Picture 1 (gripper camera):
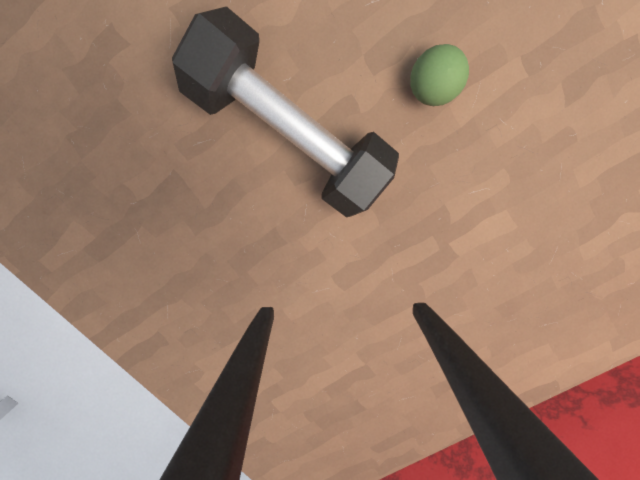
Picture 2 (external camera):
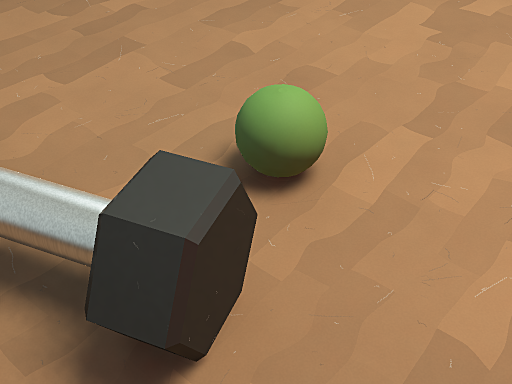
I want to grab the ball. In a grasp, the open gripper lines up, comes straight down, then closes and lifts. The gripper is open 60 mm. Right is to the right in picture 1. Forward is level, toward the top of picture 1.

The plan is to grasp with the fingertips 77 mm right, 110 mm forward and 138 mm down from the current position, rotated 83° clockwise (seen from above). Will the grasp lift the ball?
Yes
